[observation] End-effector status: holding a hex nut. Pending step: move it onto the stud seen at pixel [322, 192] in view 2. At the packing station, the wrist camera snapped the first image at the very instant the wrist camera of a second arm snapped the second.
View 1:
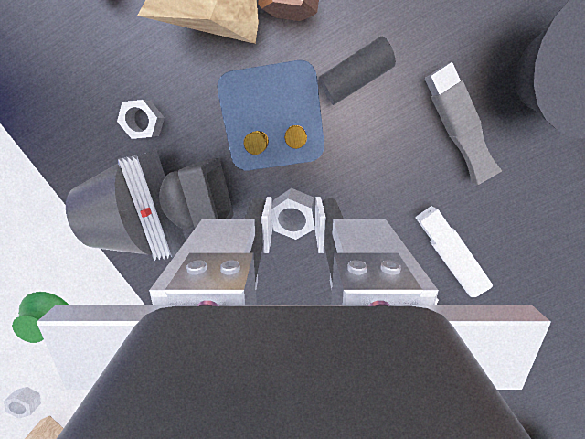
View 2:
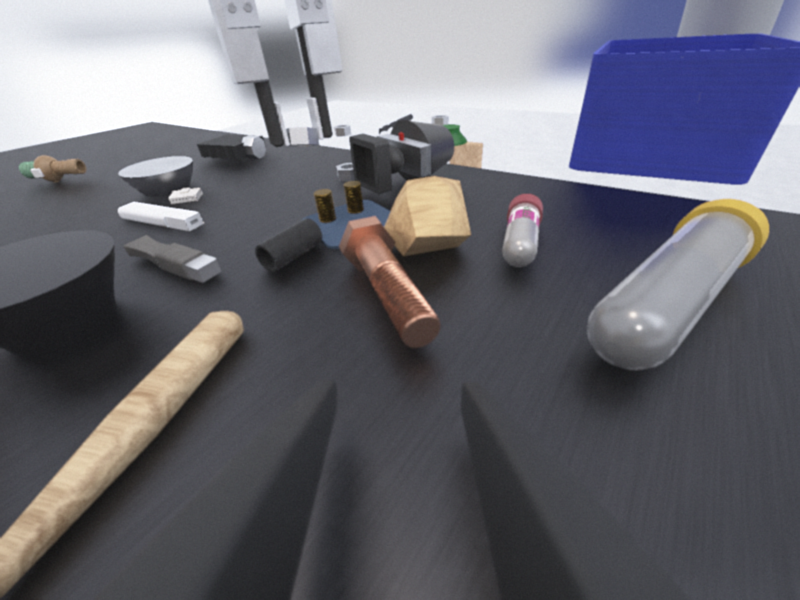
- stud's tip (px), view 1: (295,137)
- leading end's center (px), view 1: (295,208)
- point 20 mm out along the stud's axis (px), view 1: (296,140)
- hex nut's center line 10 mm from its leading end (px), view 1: (292,219)
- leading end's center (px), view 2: (302,145)
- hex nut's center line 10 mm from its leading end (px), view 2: (300,129)
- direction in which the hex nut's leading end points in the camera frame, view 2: [0.04, 0.94, 0.34]
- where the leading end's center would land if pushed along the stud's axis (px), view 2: (309,178)
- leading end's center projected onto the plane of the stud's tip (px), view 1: (295,196)
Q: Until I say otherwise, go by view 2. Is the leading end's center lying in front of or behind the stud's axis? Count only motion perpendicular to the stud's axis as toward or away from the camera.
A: behind
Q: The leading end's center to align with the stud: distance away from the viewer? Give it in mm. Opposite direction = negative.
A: -31.0
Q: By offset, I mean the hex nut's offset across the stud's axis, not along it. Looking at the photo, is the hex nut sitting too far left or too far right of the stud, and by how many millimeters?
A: Too far left, 6.4 mm
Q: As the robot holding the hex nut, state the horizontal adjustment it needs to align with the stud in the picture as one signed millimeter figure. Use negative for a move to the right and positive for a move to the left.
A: -6.4 mm
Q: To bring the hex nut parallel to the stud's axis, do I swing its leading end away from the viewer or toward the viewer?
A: away
